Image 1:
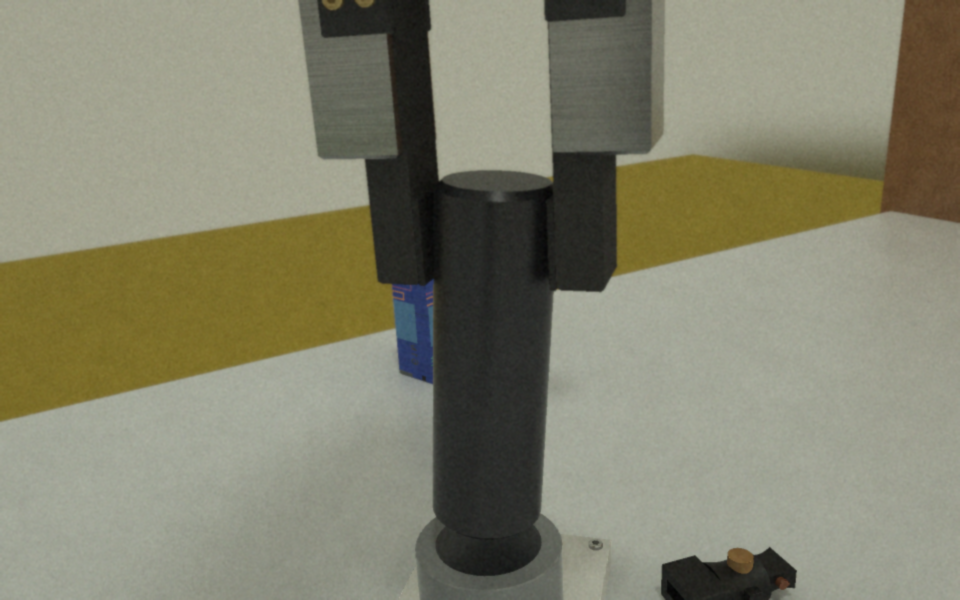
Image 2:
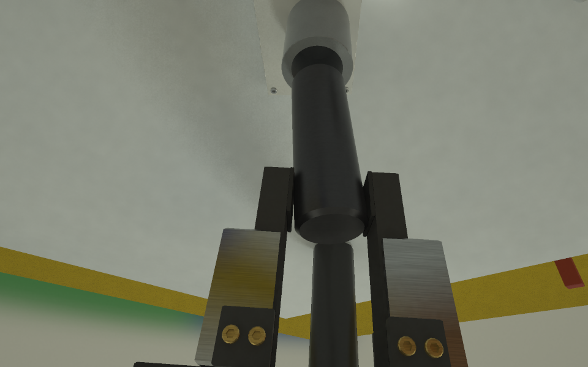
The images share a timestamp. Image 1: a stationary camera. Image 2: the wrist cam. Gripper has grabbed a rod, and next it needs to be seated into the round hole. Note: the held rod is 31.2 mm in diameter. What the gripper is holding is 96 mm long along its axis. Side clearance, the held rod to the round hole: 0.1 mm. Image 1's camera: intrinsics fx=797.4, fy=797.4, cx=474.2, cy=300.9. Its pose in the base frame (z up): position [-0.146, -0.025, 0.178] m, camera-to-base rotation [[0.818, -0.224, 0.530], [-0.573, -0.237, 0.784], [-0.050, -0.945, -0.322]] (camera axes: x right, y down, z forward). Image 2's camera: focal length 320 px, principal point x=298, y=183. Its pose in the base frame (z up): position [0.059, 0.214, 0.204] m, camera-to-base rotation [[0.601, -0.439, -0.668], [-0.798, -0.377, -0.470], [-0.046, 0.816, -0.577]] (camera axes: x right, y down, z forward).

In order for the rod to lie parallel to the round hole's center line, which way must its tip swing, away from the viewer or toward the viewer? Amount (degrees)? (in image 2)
0°
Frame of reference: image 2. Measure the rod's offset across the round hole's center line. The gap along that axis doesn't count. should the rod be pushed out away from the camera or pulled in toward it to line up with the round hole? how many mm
pulled in toward the camera, 2 mm
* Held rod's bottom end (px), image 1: x=486, y=510
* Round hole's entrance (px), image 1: x=488, y=541
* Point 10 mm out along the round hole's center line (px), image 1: x=486, y=512
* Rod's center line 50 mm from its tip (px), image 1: x=491, y=350
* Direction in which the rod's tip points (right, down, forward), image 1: [-0.02, 0.94, 0.34]
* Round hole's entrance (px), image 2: x=317, y=69
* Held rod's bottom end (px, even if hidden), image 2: x=317, y=85
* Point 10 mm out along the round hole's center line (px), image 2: x=316, y=79
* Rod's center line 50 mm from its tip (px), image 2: x=323, y=148
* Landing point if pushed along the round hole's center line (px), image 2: x=317, y=72
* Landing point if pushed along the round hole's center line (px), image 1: x=488, y=546
